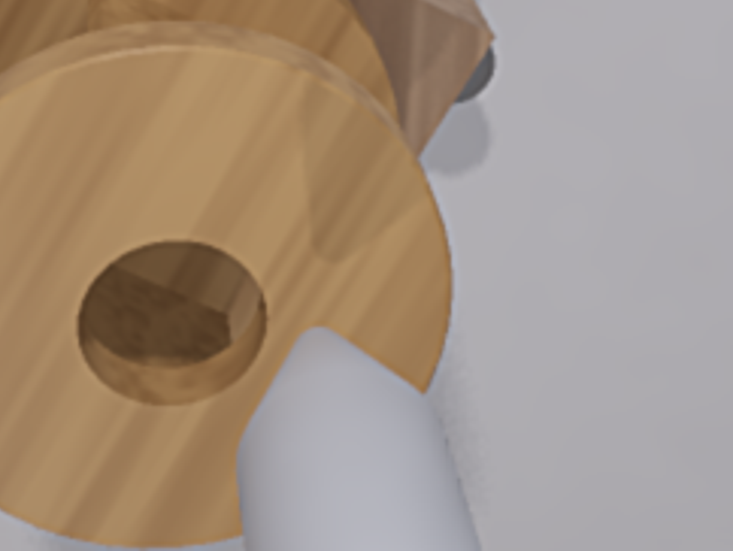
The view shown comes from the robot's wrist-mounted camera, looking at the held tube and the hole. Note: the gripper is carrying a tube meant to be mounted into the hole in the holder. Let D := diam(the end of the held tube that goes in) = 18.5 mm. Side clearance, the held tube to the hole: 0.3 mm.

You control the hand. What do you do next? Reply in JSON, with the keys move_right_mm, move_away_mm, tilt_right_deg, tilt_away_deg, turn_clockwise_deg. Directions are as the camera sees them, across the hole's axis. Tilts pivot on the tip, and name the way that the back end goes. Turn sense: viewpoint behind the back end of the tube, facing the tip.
{"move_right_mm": -13.7, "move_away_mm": 0.1, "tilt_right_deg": 0, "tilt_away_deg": 0, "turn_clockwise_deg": 0}

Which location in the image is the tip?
(318, 348)

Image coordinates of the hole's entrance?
(172, 324)

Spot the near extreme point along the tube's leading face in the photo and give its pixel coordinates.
(315, 327)

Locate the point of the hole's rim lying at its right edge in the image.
(266, 309)

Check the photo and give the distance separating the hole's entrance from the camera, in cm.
17.2 cm

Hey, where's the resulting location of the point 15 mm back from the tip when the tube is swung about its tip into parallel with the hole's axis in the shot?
(339, 448)

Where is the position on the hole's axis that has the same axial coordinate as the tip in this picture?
(176, 372)

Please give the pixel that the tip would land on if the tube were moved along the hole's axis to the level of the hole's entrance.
(308, 301)

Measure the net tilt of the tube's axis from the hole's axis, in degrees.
0.0
